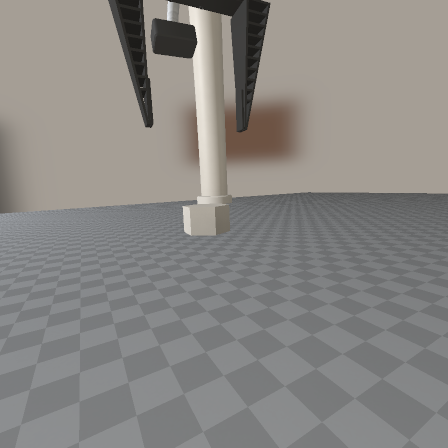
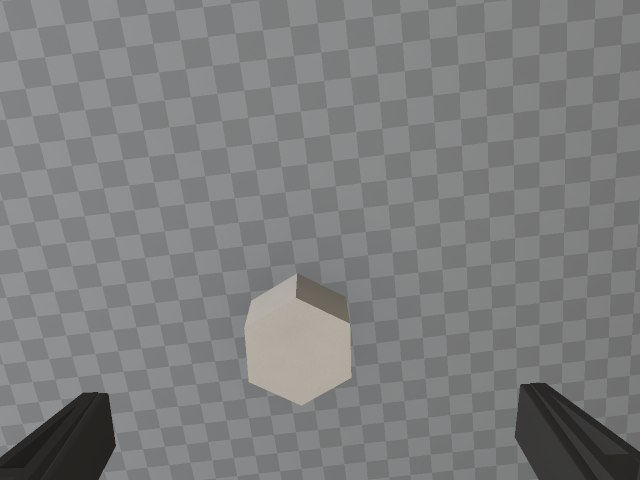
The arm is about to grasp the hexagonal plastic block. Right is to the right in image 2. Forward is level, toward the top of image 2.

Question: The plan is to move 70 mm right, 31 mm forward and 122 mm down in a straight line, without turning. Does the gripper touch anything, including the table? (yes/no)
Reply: yes
